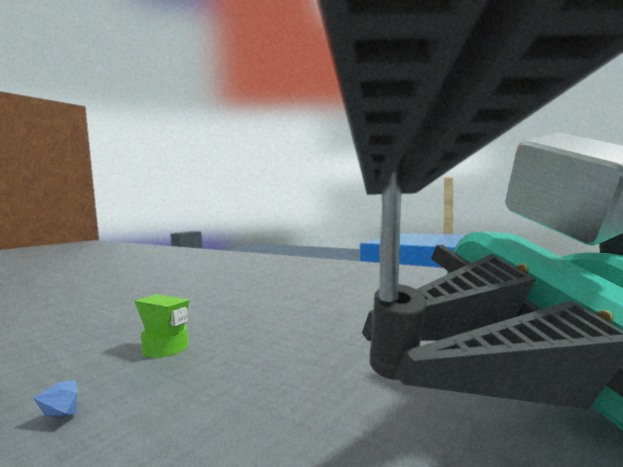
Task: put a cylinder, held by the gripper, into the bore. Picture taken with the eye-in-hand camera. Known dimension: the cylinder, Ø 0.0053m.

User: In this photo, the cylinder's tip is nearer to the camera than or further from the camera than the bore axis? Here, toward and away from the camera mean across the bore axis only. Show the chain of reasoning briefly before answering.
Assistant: Tip at (388, 297), bore at (400, 297)
Gap along the axis ≈ 0.7 mm
Pushed straight in, it lands at (388, 299)
Its miss has a component of 3.8 px nearer to the camera
Scale that way ≈ 2.03 px/mm
Offset = 3.8 / 2.03 = 1.9 mm
So: Nearer
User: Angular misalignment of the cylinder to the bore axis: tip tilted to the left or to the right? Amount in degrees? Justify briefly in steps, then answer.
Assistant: Tip at (388, 297)
30 mm back along its center line: (391, 191)
If it were straight, that would be at (398, 197)
The difference has a component of 8.4 px to the left
At about 4.0 px/mm, that's 8.4 / 4.0 = 2.1 mm
Its back end leans asin(2.1 / 30) = 4° that way, so its tip points to the right
So: Right, 4°
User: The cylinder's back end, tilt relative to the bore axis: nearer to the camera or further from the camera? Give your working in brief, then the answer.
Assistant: If it were straight, the cylinder would be seen about 55° from end-on
It's seen about 67° from end-on
Its back end leans 67 - 55 = 12° further from the camera, so its tip points nearer to the camera
So: Further
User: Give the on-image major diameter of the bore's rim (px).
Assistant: 22 px
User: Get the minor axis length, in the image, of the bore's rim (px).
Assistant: 12 px
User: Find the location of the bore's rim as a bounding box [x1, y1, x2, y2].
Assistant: [389, 291, 411, 304]
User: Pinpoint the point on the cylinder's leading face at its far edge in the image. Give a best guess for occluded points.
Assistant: (389, 294)
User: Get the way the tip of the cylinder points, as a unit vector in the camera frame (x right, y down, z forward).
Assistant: [0.02, 0.97, 0.24]
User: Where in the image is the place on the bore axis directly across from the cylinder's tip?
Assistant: (400, 295)
